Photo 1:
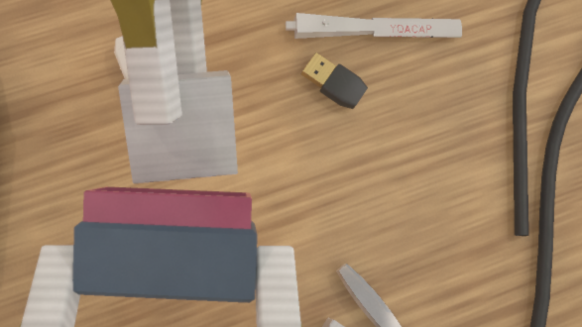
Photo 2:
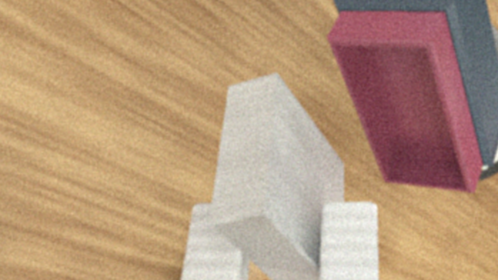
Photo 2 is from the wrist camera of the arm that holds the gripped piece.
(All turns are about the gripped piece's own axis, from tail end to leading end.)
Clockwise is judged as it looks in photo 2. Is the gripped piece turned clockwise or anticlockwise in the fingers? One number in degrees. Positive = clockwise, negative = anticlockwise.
-21
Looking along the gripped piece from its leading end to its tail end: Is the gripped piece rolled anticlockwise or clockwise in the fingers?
Clockwise
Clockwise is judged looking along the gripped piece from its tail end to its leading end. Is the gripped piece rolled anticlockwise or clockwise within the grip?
Anticlockwise
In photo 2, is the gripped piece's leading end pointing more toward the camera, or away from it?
Away
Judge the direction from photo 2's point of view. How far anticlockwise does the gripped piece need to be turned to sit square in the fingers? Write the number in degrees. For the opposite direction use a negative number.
-21
